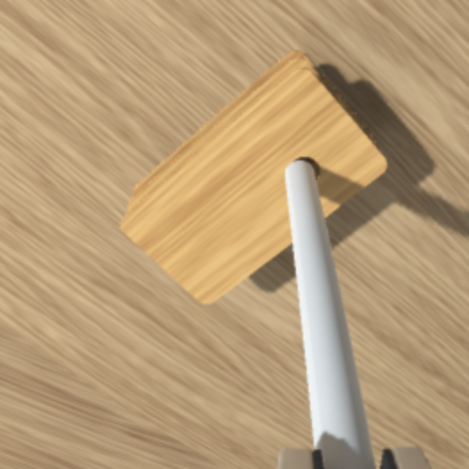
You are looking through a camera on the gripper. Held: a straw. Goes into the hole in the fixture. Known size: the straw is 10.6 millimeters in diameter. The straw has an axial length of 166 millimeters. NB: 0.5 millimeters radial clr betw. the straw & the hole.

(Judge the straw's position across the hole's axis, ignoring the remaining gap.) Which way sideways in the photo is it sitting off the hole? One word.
left
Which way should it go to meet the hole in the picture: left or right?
Right
